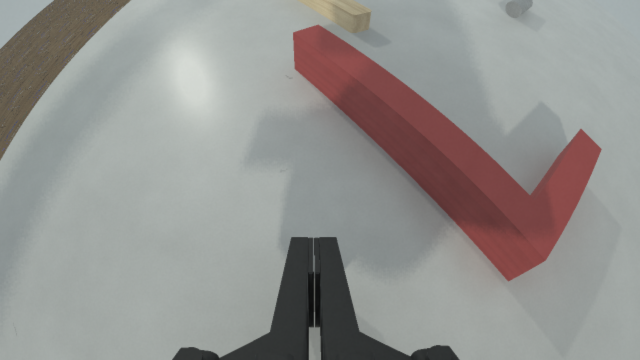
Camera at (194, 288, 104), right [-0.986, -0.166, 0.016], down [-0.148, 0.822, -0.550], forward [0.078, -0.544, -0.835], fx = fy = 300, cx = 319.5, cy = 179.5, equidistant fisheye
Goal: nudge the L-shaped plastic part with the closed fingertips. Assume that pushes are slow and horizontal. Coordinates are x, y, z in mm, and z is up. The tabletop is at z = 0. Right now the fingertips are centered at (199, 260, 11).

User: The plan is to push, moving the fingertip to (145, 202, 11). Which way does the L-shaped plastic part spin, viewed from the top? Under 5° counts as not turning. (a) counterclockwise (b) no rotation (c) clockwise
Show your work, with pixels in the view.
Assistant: The push goes from (314, 264) to (458, 152).
In the view, it goes mostly right.
The center of mass is at (462, 146).
The push's line passes through the center of mass.
Pushing right, through the center of mass, slides it with almost no turn.
Answer: b

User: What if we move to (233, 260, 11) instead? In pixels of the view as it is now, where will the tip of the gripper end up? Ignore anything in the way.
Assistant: (215, 245)

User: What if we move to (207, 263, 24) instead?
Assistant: (283, 257)

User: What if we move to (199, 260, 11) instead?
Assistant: (315, 264)

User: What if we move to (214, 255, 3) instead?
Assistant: (274, 251)
